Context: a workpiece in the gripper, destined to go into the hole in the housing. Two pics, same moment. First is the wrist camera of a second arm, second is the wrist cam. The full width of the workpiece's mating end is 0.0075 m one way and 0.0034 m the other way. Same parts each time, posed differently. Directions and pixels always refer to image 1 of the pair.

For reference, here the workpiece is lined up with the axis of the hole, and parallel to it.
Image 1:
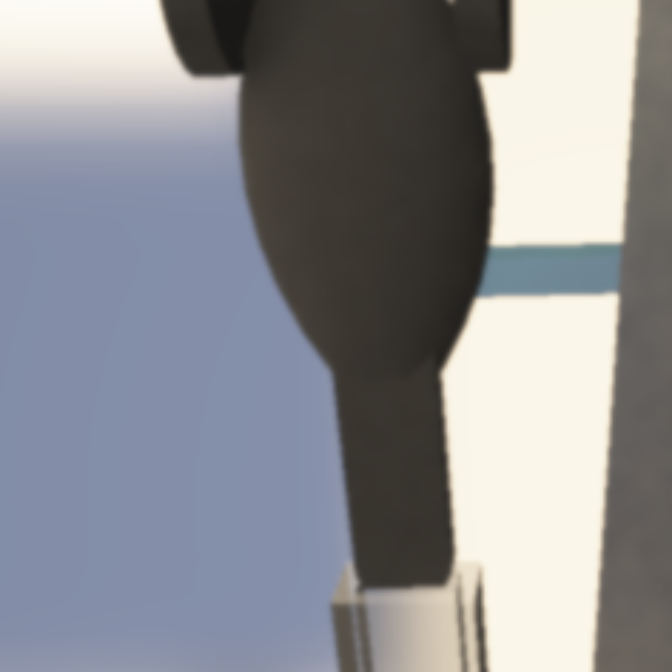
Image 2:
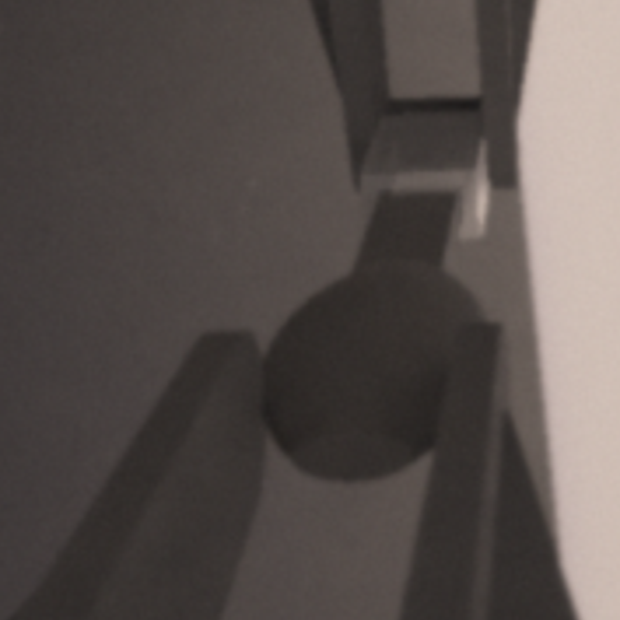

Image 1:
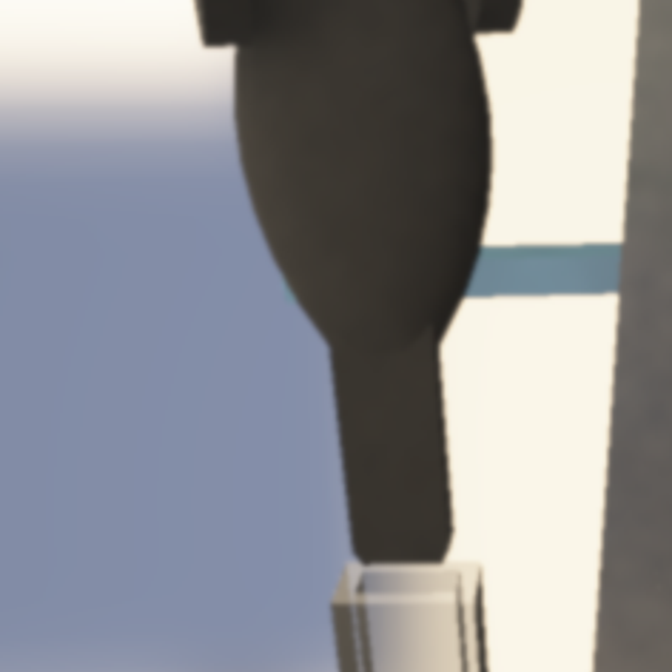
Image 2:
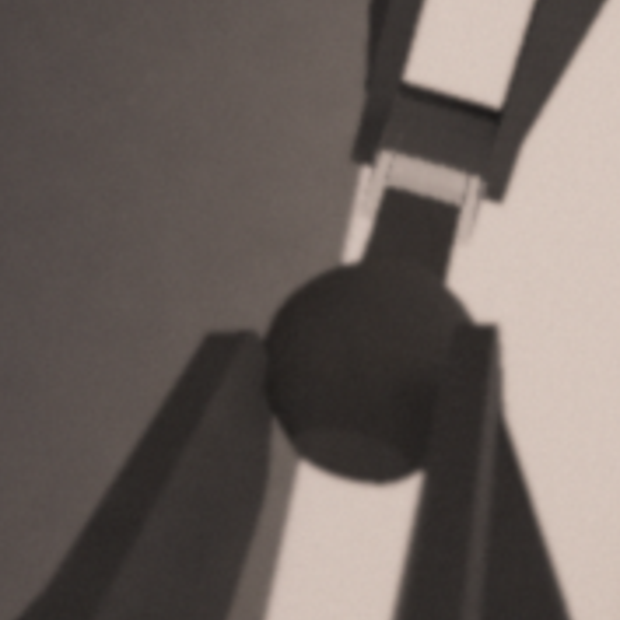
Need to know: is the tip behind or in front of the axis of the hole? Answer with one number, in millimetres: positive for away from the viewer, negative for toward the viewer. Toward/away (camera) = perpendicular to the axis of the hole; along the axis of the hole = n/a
-0.1
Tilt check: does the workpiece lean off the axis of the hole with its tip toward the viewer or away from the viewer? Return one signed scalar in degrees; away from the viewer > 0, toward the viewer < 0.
+0.1
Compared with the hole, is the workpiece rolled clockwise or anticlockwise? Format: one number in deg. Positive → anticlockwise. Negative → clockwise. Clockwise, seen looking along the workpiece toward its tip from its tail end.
0.0
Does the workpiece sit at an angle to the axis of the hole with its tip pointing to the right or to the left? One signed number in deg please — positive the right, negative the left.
0.0
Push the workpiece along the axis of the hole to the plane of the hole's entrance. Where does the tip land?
[408, 582]

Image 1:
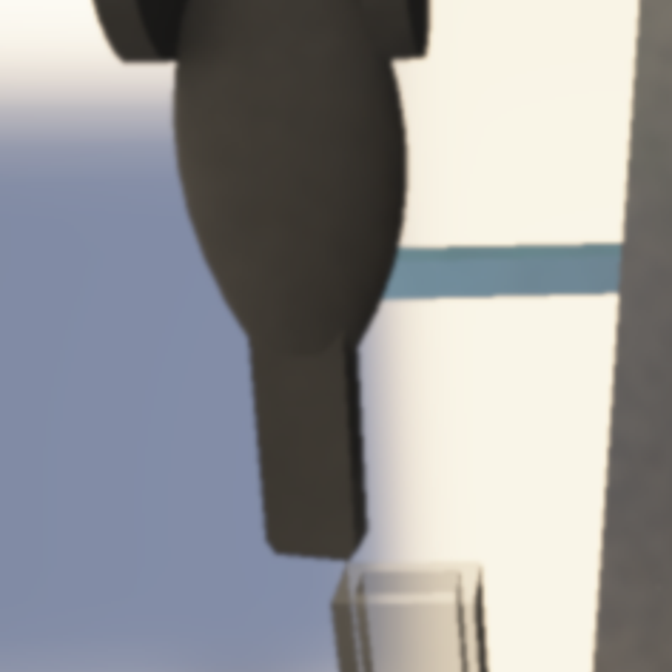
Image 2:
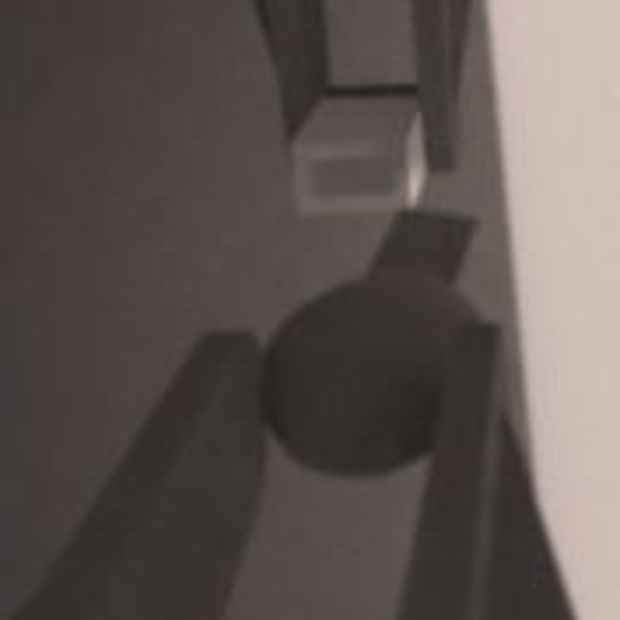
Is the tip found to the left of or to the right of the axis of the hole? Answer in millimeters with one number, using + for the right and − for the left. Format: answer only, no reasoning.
-6.8
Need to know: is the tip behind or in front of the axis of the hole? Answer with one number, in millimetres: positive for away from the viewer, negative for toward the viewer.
+6.7
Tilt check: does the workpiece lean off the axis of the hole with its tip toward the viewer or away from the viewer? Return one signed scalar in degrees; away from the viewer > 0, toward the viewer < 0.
-0.1
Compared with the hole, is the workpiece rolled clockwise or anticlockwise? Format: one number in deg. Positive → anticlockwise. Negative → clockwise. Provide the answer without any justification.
-8.8
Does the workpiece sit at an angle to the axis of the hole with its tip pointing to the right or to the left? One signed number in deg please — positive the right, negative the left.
-2.8
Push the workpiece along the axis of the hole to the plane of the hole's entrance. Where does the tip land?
[318, 554]

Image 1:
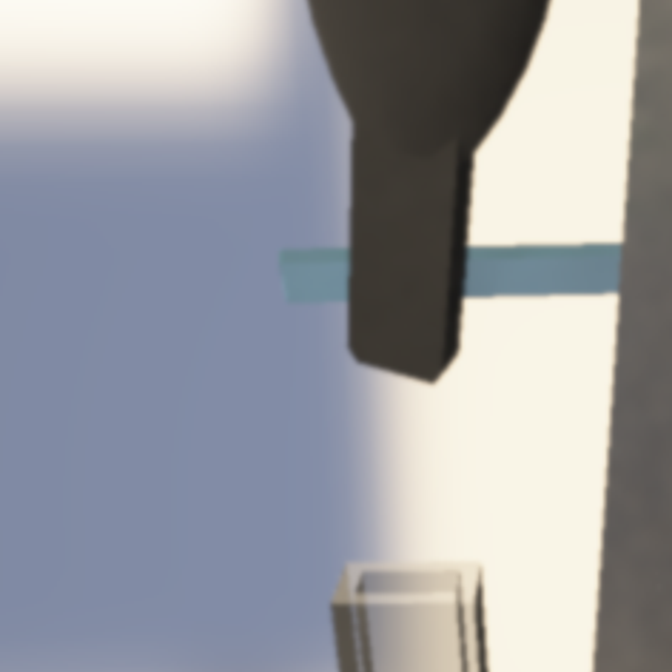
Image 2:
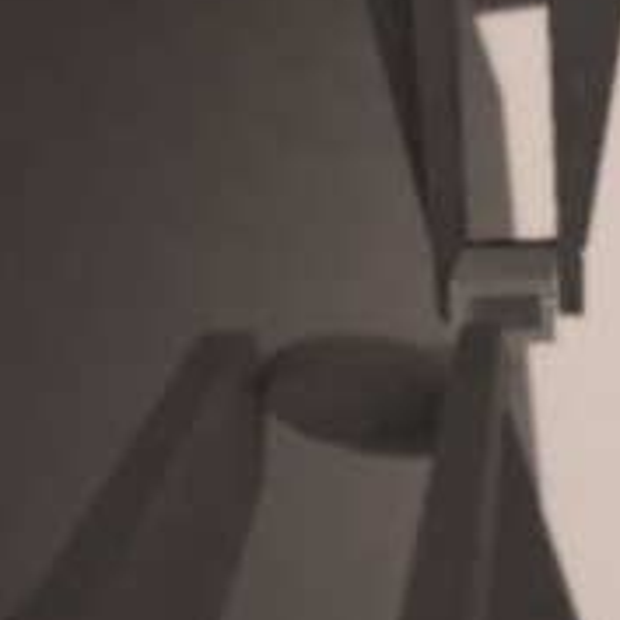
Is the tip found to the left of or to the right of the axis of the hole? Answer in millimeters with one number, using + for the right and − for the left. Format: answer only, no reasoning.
+1.1
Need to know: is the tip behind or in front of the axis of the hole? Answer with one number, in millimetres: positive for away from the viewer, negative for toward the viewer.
+1.3
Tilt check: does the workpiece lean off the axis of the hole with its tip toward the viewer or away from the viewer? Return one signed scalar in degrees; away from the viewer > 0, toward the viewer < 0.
+13.5
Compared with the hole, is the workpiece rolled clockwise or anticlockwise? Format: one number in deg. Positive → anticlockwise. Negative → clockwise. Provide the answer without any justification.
-16.9
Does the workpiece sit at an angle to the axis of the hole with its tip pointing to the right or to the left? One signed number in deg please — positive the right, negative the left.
-6.7
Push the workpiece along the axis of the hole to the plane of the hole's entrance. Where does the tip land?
[421, 572]

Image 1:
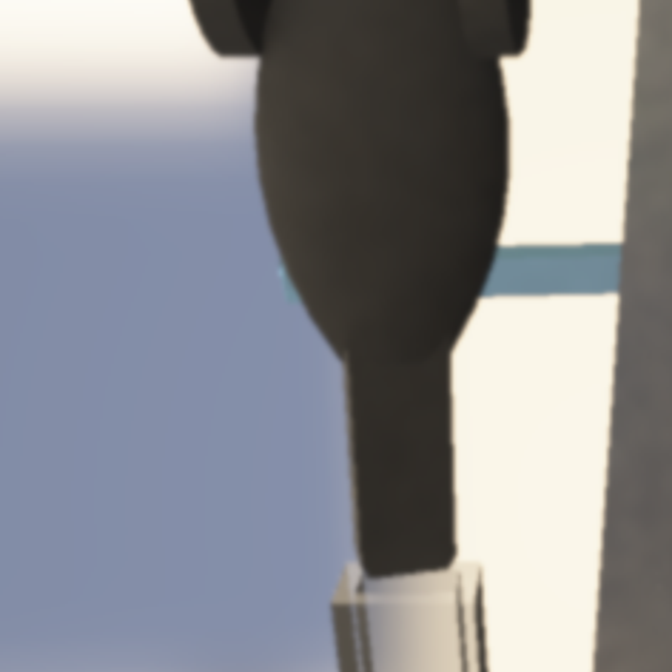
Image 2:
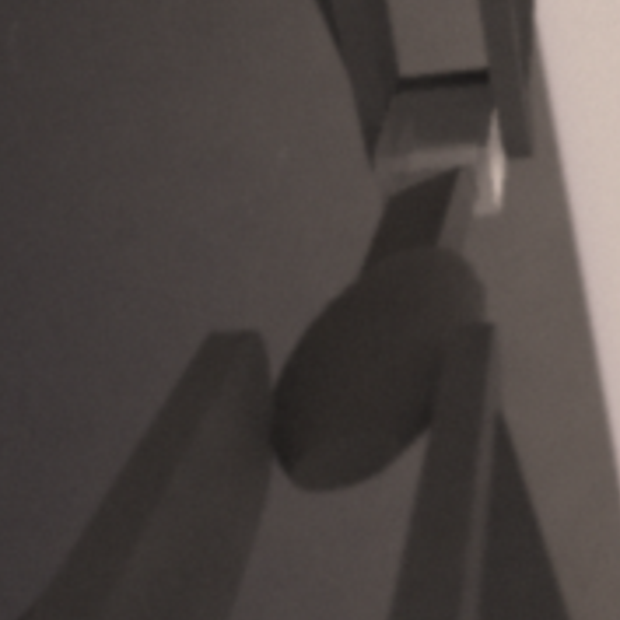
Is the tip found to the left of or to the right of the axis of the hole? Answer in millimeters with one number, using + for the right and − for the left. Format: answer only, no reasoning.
0.0
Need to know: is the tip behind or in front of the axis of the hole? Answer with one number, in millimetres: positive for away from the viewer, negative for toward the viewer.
0.0
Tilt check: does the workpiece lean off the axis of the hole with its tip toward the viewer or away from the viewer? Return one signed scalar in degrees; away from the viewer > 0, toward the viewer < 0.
+0.7
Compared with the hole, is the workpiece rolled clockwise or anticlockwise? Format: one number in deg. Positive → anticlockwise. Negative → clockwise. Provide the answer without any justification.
+18.0
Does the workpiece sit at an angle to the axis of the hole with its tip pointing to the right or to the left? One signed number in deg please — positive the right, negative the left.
-2.4
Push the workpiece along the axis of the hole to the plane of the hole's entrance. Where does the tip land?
[408, 581]
